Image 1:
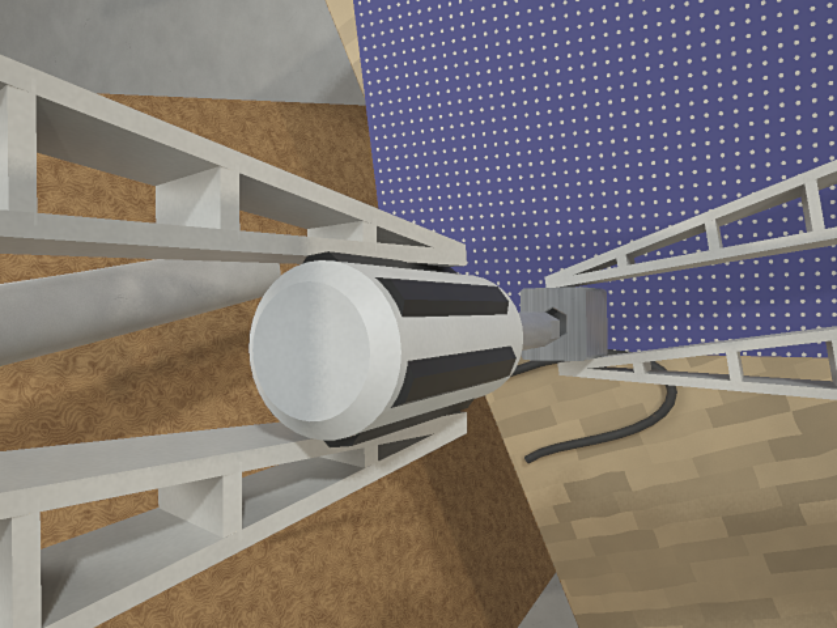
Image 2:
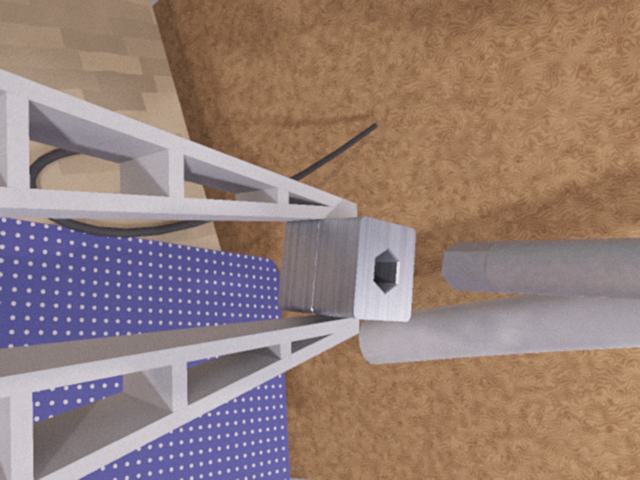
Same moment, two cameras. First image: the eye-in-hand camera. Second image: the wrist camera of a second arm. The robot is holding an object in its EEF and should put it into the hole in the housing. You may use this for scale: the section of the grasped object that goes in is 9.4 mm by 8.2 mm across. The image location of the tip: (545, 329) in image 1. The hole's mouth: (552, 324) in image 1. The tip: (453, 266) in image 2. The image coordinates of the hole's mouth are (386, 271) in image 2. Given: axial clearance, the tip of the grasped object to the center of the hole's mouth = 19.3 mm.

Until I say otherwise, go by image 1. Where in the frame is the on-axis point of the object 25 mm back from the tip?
(516, 331)
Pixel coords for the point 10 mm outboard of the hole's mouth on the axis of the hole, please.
(541, 324)
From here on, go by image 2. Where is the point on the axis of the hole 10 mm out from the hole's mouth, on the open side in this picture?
(424, 272)
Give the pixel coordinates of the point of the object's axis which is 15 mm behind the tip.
(526, 267)
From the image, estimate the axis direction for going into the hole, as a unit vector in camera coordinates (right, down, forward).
[-0.72, 0.01, 0.70]
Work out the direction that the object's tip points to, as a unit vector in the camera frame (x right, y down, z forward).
[-0.68, 0.02, 0.73]
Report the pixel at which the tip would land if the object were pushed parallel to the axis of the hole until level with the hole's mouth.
(374, 264)
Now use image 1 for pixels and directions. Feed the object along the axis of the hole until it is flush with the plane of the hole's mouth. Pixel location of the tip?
(566, 327)
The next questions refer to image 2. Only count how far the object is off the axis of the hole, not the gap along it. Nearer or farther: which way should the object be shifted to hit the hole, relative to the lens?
Farther
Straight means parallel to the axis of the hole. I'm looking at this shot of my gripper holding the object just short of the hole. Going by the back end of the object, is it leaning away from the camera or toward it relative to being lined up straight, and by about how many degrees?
Toward the camera, 2.9°
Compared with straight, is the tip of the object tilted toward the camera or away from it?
The tip is tilted 2.9° away from the camera.
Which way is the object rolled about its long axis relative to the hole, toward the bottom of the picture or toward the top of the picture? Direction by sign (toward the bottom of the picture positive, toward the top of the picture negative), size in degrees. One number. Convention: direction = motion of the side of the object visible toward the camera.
-0.5
